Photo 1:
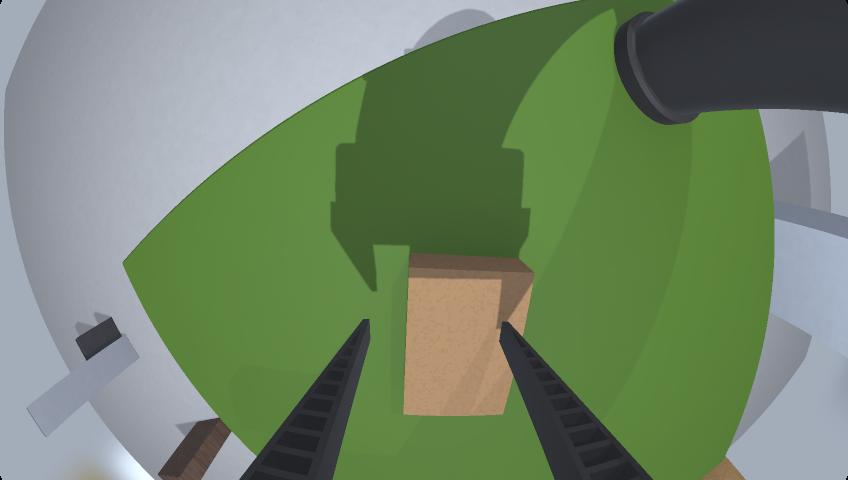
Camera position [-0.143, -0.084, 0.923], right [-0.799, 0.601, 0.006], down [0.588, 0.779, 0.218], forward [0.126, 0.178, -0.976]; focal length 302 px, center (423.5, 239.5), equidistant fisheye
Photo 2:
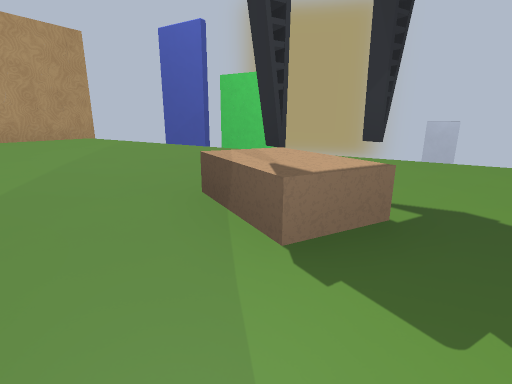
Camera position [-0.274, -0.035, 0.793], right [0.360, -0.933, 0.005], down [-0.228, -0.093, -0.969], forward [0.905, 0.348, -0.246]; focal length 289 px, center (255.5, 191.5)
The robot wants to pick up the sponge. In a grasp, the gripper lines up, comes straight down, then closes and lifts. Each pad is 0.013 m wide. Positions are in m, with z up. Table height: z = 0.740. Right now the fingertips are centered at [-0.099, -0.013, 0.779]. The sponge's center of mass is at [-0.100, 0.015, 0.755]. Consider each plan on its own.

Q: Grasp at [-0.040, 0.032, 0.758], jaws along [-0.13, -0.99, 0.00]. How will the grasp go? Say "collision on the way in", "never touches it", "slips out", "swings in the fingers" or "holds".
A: slips out

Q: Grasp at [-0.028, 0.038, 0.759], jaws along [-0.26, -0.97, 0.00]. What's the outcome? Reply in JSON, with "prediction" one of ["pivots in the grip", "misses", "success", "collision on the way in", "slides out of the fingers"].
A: {"prediction": "misses"}

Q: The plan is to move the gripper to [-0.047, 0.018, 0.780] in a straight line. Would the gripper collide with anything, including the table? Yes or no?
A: No

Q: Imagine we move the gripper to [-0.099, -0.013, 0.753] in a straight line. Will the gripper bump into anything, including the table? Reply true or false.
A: true

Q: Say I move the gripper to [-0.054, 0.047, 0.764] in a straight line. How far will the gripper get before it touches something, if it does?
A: About 0.046 m
